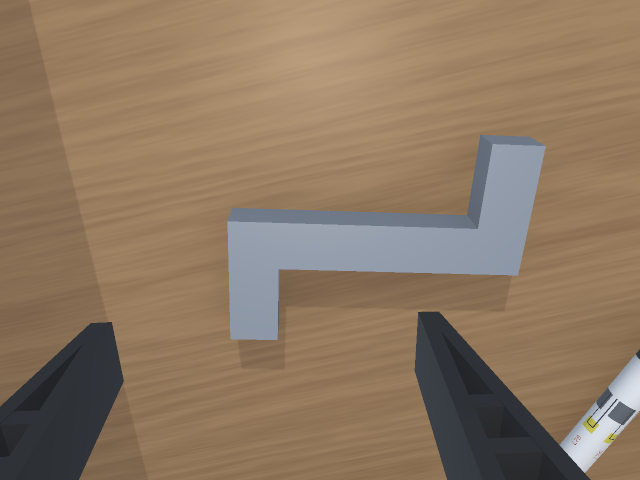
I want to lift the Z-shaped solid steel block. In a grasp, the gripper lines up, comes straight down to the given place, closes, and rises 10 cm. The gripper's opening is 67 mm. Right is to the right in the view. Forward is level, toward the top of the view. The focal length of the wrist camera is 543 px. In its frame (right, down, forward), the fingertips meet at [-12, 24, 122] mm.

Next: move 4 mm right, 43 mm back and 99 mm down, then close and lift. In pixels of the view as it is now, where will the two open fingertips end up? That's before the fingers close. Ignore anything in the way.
[215, 297] and [373, 292]

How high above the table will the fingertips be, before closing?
6 mm

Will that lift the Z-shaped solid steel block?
Yes
